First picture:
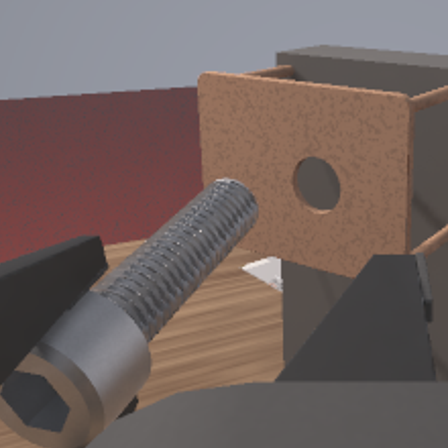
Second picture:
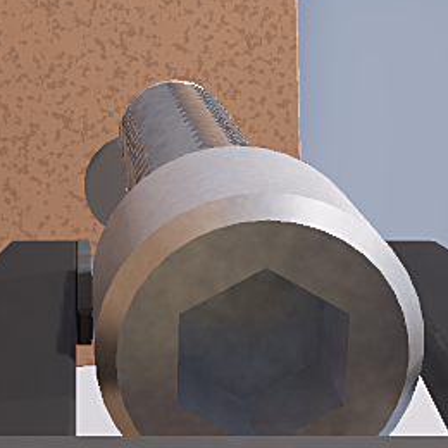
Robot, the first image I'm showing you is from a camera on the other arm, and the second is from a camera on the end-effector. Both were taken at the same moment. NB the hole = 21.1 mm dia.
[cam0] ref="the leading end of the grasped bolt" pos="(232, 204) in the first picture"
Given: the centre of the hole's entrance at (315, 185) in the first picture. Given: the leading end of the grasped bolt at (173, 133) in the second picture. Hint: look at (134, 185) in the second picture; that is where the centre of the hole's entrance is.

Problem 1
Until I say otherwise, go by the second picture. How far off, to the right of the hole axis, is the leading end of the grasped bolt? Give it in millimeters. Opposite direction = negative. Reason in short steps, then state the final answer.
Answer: Leading end at (173, 133), hole at (134, 185)
Gap along the axis ≈ 33.5 mm
Pushed straight in, it lands at (136, 137)
Its miss has a component of 2.0 px right
Scale that way ≈ 4.74 px/mm
Offset = 2.0 / 4.74 = 0.4 mm
=> 0.4
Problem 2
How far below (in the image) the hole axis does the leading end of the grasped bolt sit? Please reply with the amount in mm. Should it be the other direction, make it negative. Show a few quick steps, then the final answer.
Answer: Leading end at (173, 133), hole at (134, 185)
Gap along the axis ≈ 33.5 mm
Pushed straight in, it lands at (136, 137)
Its miss has a component of 47.5 px toward the top of the picture
Scale that way ≈ 4.83 px/mm
Offset = 47.5 / 4.83 = 9.8 mm
=> -9.8
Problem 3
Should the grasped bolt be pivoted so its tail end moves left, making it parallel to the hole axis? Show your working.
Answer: Leading end at (173, 133)
50 mm back along its center line: (206, 217)
If it were straight, that would be at (260, 122)
The difference has a component of 50.3 px left
At about 7.38 px/mm, that's 50.3 / 7.38 = 6.8 mm
Its tail end leans asin(6.8 / 50) = 8° that way, so its leading end points right
=> no
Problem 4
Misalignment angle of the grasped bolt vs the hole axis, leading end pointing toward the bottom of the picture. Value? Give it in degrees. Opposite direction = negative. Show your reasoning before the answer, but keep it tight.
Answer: Leading end at (173, 133)
50 mm back along its center line: (206, 217)
If it were straight, that would be at (260, 122)
The difference has a component of 95.2 px toward the bottom of the picture
At about 7.61 px/mm, that's 95.2 / 7.61 = 12.5 mm
Its tail end leans asin(12.5 / 50) = 14° that way, so its leading end points toward the top of the picture
=> -14
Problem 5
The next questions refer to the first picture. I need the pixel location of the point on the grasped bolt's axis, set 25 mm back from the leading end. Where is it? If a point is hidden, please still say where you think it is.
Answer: (195, 242)
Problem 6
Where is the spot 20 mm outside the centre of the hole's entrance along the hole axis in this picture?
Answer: (281, 200)
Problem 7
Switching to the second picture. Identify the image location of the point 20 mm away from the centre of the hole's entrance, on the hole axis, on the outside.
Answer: (154, 187)
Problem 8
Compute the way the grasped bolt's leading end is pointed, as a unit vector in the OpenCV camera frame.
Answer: [0.00, -0.22, 0.98]
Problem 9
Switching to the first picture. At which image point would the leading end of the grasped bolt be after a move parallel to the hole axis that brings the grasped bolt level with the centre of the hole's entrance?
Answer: (293, 179)
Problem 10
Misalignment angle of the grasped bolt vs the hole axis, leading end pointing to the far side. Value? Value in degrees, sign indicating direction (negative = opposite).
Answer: 9
